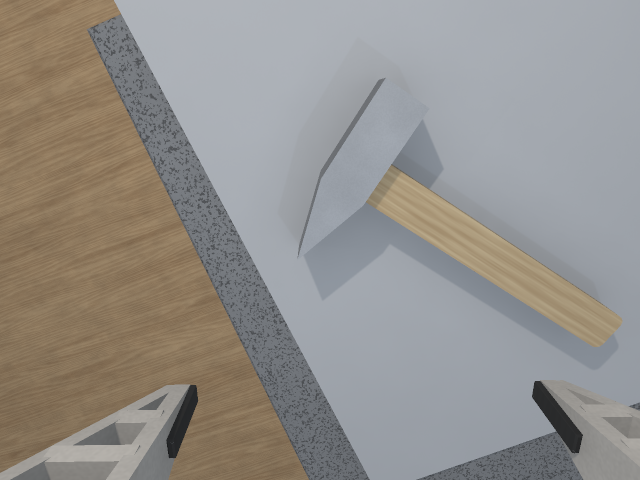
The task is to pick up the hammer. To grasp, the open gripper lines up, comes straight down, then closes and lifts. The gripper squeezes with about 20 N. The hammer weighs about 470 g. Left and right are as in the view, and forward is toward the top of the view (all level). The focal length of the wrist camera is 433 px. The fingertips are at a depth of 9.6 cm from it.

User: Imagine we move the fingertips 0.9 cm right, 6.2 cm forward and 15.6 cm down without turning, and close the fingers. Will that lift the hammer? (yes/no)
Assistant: no

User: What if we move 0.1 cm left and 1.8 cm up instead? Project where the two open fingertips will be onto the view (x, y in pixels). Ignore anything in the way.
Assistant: [164, 458] and [574, 453]

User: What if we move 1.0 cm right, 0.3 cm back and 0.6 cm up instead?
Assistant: [239, 420] and [590, 416]

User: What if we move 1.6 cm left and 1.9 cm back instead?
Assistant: [135, 459] and [451, 455]
